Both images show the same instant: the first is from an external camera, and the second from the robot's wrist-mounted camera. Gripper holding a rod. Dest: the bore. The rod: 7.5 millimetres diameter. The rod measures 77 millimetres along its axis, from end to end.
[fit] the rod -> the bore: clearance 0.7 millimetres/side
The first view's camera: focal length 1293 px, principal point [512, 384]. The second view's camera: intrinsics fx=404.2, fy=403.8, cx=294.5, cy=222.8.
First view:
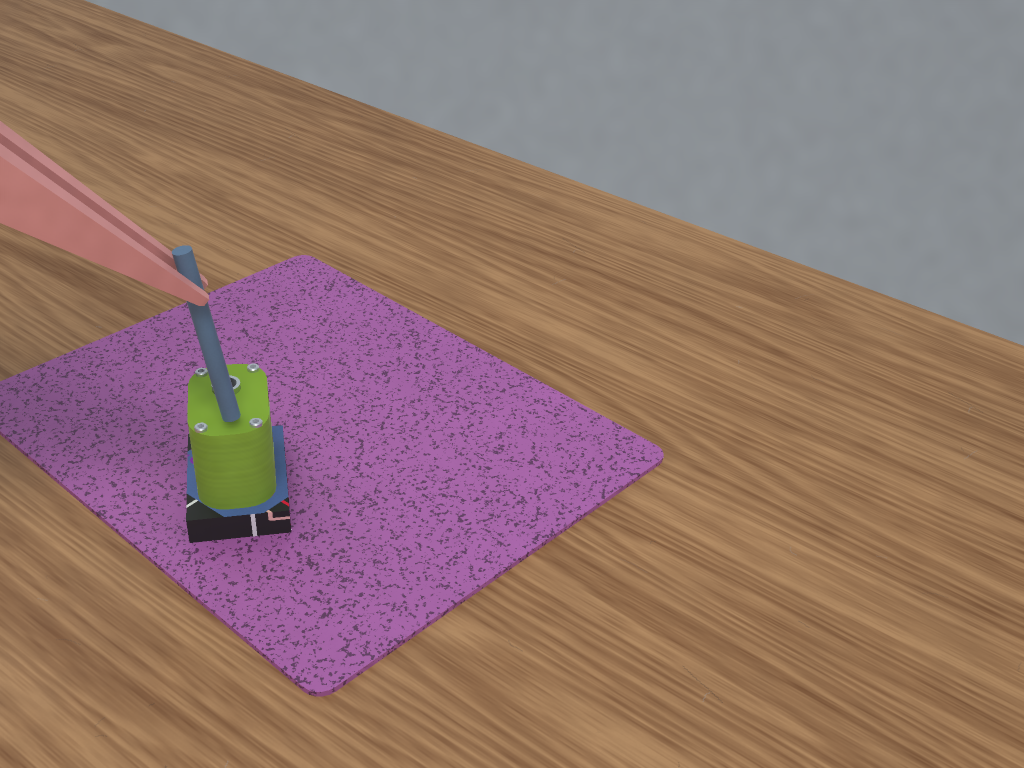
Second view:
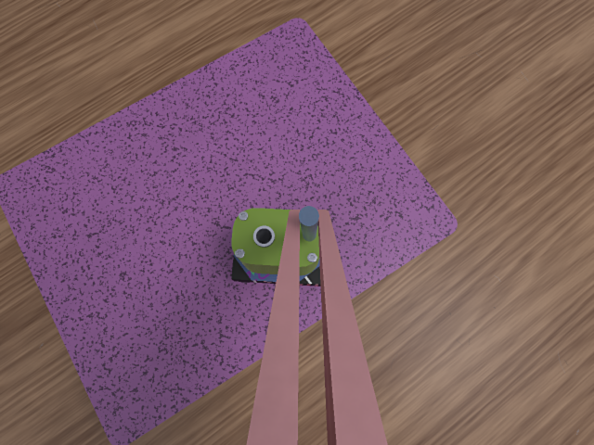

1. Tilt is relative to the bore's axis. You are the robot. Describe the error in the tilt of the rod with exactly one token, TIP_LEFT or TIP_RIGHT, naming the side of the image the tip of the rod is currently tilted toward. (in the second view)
TIP_RIGHT
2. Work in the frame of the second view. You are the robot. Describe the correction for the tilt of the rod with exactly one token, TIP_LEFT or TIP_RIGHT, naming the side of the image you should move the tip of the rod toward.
TIP_LEFT
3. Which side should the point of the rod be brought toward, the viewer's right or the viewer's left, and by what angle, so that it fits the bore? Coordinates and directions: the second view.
The viewer's left, 2°
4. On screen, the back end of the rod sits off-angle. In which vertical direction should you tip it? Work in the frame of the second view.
Up
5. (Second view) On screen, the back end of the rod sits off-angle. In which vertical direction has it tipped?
Down
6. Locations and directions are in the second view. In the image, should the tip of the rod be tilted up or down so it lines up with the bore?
down
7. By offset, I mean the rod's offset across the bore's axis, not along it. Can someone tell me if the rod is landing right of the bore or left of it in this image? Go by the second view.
It's landing right of it.
